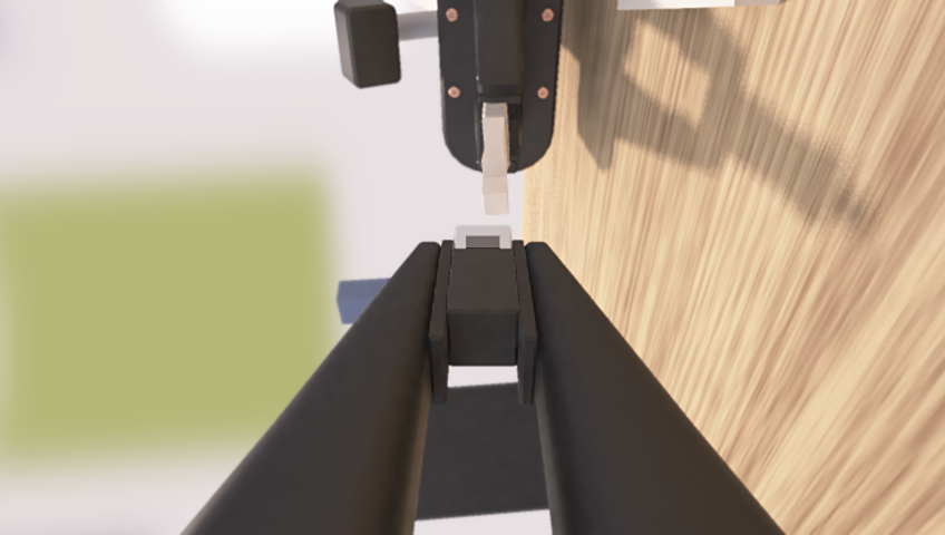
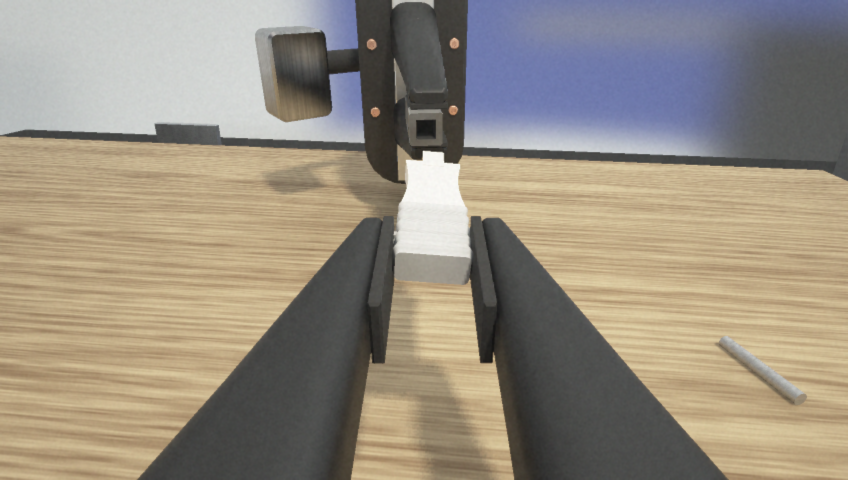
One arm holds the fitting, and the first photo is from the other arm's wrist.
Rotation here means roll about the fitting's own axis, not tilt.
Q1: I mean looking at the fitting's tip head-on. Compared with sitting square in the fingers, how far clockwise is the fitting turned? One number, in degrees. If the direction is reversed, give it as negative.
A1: -5
